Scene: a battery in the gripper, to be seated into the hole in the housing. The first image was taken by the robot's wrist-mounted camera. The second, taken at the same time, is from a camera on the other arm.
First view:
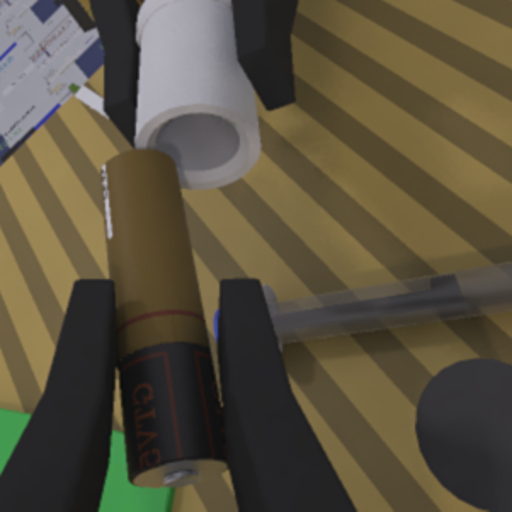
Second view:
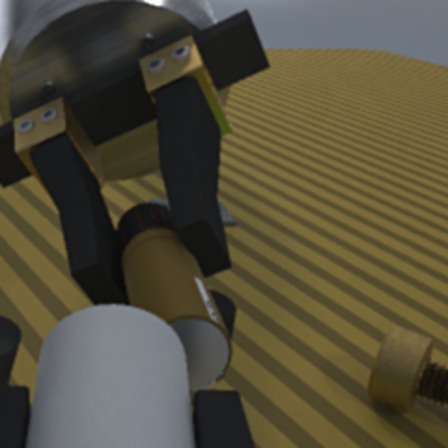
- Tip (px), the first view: (138, 171)
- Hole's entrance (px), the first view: (197, 149)
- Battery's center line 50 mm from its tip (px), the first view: (168, 386)
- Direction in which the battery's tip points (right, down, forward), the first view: [-0.14, -0.74, 0.65]
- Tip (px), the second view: (188, 355)
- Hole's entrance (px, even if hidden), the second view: (112, 363)
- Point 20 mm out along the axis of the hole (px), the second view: (113, 303)
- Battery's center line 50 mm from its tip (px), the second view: (154, 253)
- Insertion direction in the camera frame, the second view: [-0.01, 0.49, -0.87]
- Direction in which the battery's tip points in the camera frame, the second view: [0.08, 0.35, -0.93]
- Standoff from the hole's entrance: 2 mm
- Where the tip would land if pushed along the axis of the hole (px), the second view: (188, 361)
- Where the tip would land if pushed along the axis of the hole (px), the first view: (138, 166)
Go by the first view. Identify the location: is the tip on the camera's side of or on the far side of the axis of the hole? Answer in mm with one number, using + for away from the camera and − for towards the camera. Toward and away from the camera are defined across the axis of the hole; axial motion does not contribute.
6
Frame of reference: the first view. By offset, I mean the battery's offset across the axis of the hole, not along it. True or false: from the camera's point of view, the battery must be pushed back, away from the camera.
False
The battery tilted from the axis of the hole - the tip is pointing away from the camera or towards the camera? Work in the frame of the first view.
Towards
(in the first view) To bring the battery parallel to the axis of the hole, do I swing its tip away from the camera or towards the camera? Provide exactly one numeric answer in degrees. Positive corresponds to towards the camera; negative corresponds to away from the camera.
-5
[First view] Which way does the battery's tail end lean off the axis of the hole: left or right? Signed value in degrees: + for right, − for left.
9
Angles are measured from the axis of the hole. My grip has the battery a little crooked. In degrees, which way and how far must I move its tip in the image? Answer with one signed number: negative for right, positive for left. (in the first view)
-9°
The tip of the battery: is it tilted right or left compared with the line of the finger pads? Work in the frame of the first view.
Left
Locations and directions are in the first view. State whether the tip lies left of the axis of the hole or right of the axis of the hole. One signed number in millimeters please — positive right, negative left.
-14
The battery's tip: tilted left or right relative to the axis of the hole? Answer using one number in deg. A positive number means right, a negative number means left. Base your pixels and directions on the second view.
6
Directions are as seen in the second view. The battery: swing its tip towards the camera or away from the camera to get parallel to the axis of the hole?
Away
